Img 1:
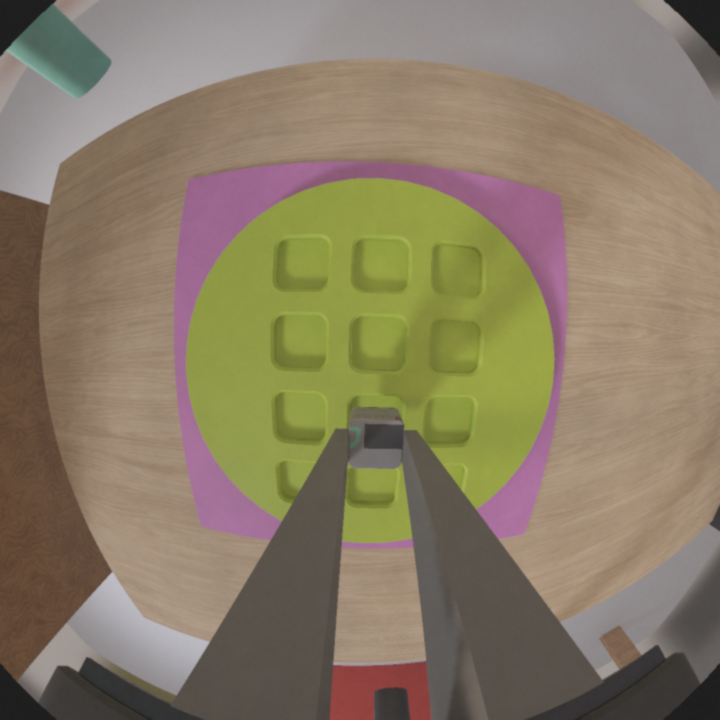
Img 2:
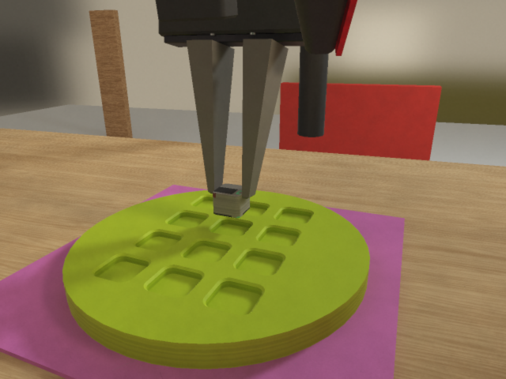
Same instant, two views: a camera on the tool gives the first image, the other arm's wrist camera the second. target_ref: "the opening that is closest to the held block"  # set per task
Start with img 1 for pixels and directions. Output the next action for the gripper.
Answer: It's lined up and straight, so slide it straight in.
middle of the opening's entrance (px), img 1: (375, 421)
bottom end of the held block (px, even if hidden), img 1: (374, 429)
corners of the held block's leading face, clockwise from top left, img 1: (351, 407), (398, 408), (395, 451), (350, 450)
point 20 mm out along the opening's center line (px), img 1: (377, 434)
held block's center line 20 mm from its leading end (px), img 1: (375, 444)
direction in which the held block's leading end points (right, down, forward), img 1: [0.01, -0.12, 0.99]
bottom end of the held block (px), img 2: (231, 211)
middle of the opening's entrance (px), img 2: (231, 226)
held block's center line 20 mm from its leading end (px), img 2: (231, 189)
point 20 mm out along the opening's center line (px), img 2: (230, 205)
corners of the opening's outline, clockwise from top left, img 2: (207, 230), (223, 217), (253, 222), (239, 236)
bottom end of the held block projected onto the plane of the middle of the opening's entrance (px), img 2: (232, 226)
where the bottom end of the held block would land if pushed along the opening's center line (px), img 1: (373, 420)
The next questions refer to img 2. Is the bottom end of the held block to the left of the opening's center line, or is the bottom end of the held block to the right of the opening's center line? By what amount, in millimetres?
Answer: right, 1.0 mm
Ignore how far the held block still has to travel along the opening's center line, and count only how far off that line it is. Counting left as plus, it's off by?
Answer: -1.0 mm
